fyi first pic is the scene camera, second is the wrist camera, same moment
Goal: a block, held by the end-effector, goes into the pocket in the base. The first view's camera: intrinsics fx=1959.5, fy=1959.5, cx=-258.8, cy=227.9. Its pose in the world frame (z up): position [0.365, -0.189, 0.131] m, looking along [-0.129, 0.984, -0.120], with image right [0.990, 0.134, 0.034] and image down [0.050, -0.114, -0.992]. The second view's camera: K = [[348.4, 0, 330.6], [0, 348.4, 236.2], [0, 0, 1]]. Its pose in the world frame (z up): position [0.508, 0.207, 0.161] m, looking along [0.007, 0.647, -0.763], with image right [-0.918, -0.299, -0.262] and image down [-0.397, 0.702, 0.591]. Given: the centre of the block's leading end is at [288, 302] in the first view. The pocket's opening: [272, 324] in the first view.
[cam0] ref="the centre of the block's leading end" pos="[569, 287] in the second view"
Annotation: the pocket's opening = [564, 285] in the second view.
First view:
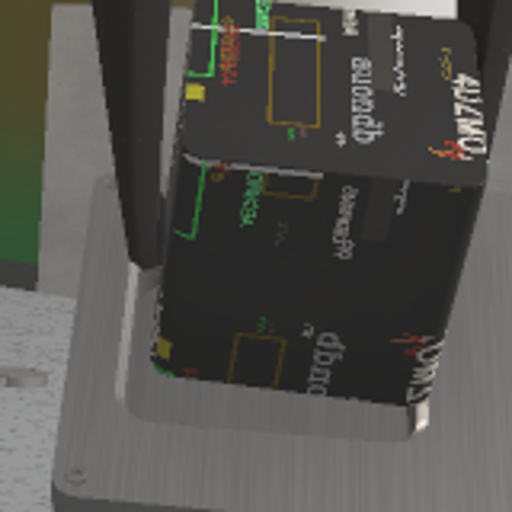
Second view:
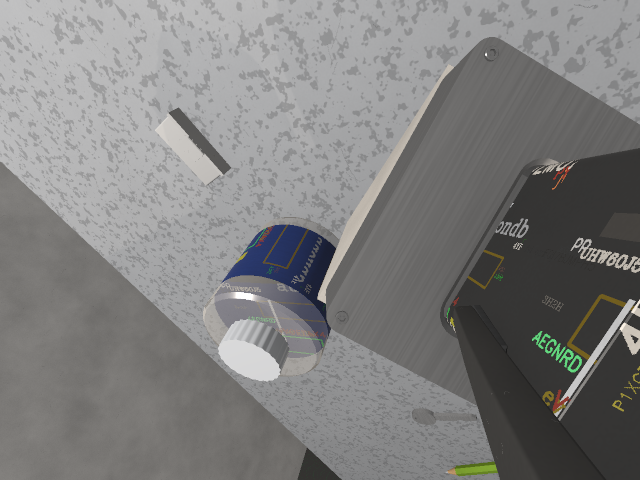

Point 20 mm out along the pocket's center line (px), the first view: [277, 261]

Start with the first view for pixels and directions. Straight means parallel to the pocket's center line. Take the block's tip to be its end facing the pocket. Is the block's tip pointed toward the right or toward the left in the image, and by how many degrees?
Toward the left, 4°

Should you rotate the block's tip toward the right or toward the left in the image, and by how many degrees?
Toward the right, 4°

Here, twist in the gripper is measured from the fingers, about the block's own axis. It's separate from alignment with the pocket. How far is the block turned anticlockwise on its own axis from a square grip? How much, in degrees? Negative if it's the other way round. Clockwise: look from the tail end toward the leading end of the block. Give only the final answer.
-32
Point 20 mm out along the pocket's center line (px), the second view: [613, 301]
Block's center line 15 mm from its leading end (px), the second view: [602, 300]
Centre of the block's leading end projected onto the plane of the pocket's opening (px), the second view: [555, 282]
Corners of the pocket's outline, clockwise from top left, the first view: [143, 224], [413, 241], [419, 438], [121, 413]
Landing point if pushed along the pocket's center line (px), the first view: [286, 323]
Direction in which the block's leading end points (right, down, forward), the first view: [0.03, 0.76, 0.64]

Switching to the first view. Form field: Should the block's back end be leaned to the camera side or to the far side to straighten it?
The back end should be leaned 3° to the camera side.

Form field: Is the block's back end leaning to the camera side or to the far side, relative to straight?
The back end leans 3° to the far side.

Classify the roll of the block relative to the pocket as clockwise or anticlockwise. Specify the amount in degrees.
0 degrees
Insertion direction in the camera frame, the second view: [-0.02, -0.10, 0.99]
